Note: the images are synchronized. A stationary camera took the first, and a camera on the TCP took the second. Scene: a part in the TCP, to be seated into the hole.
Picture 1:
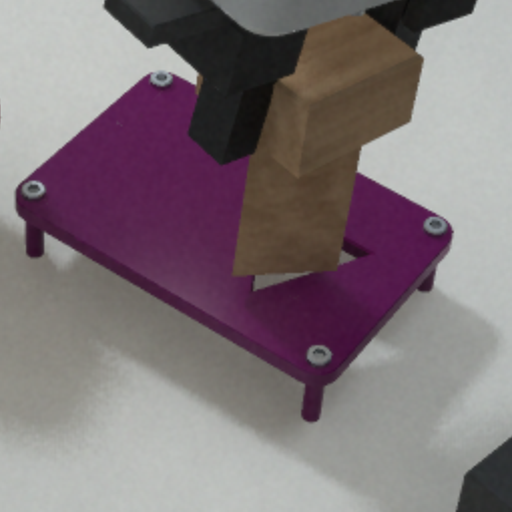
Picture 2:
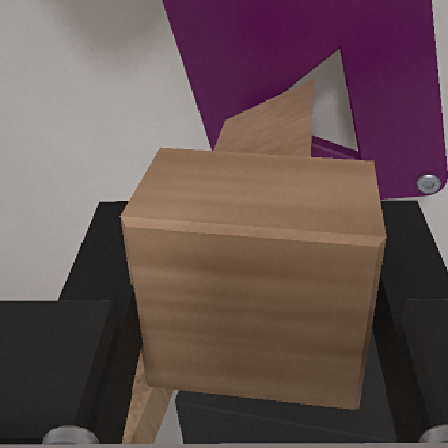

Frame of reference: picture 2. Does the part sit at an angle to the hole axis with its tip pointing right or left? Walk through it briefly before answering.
Tip at [282, 121]
50 mm back along its center line: [263, 240]
If it were straight, that would be at [239, 243]
The difference has a component of 21.9 px right
At about 5.27 px/mm, that's 21.9 / 5.27 = 4.2 mm
Its rear end leans asin(4.2 / 50) = 5° that way, so its tip points left
=> left
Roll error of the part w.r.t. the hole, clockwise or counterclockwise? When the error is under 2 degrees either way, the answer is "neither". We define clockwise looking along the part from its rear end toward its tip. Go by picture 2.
clockwise
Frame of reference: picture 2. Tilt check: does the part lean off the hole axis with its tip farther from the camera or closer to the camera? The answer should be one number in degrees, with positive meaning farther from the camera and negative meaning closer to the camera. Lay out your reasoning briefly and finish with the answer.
If it were straight, the part would be seen about 30° from end-on
It's seen about 27° from end-on
Its rear end leans 30 - 27 = 3° closer to the camera, so its tip points farther from the camera
=> 3
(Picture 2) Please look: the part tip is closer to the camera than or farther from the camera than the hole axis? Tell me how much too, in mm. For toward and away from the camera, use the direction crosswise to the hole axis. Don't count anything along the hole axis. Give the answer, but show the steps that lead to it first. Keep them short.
Picture 2: tip at [282, 121], hole at [314, 112]
Picture 1: tip at [278, 255], hole at [296, 244]
Let g be the gap along the axis, d the offset away from picture 2's camera, and s the offset to the right in picture 2
s ≈ -7.8 mm
In picture 2 it looks 4.4 mm out along the axis: 0.46 g + 0.88 d + 0.05 s = 4.4
In picture 1 it looks -3.3 mm out along the axis: 0.68 g - 0.61 d + 0.41 s = -3.3
Solving: g = 3.2 mm, d = 3.8 mm
=> 3.8 mm farther
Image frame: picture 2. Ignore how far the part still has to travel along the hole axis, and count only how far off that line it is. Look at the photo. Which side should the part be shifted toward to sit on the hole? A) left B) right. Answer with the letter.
B
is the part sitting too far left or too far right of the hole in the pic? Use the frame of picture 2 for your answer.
too far left
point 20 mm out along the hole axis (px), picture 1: [302, 191]
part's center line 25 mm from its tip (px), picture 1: [290, 182]
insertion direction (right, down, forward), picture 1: [-0.08, 0.70, 0.71]
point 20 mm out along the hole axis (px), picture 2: [305, 150]
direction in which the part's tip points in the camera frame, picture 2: [0.11, -0.47, 0.88]
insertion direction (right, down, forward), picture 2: [0.20, -0.48, 0.85]
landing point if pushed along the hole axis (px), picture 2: [284, 116]
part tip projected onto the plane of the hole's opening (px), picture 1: [277, 263]
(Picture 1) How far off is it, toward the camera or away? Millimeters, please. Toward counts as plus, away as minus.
+7.4 mm
